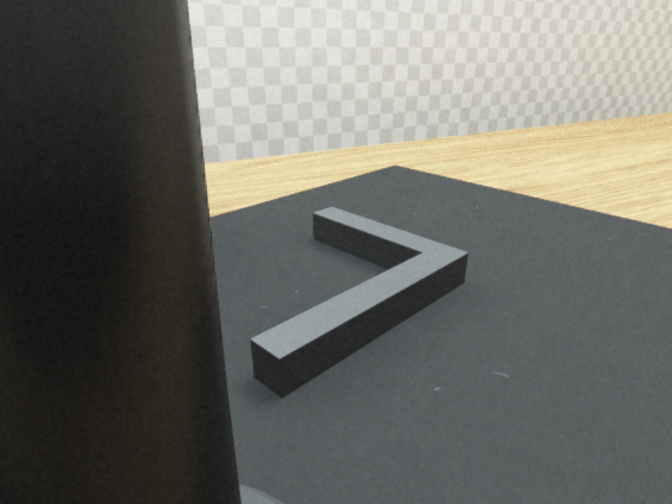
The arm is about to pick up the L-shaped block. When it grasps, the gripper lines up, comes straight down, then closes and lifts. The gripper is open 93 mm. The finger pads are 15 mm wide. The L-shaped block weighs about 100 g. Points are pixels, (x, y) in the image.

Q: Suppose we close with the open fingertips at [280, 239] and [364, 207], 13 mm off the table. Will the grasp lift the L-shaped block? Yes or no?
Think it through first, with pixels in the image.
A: Way in: clear.
The fingers overlap it by 9 mm from their tips.
Width at the pads: 20 mm
Once gripped, the pads press on it head-on.
Weight: about 100 g
Center of mass: [374, 275], 92 mm horizontally from the middle of where it's gripped
The pads can hold that.
Answer: Yes
